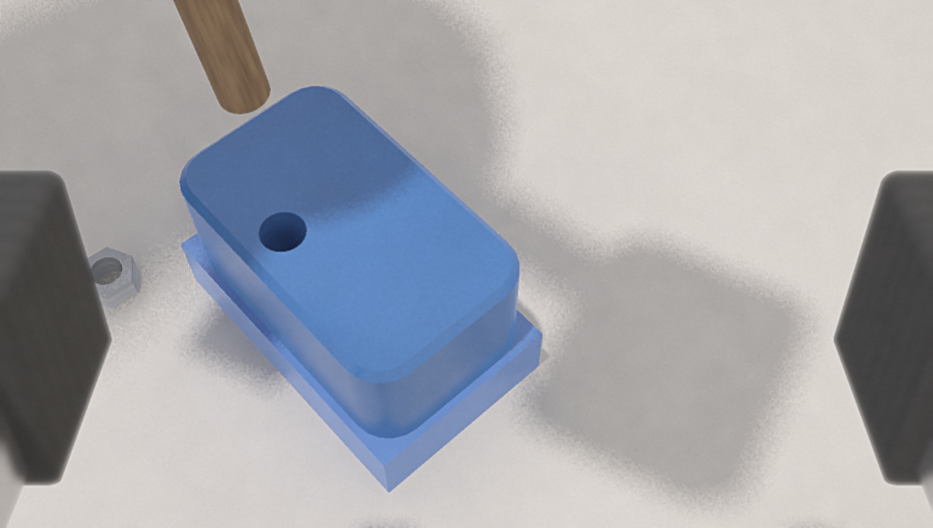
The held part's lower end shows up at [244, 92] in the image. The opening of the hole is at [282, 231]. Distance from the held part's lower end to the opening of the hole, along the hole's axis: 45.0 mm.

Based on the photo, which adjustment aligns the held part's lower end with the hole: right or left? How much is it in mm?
0 mm

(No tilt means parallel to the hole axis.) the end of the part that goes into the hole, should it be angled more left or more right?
left

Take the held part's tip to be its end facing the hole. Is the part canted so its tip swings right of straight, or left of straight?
Right

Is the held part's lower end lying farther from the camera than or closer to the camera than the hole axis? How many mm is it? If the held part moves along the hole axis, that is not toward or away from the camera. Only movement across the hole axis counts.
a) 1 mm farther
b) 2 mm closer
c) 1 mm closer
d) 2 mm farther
a

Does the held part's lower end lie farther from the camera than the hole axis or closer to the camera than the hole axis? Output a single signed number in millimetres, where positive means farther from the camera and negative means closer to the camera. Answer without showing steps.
1
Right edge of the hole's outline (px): [306, 225]
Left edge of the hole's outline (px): [259, 237]
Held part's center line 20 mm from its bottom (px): [212, 15]
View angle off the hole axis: 34°
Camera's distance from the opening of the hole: 23.6 cm
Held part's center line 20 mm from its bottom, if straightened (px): [222, 13]
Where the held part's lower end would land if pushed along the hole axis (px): [281, 229]
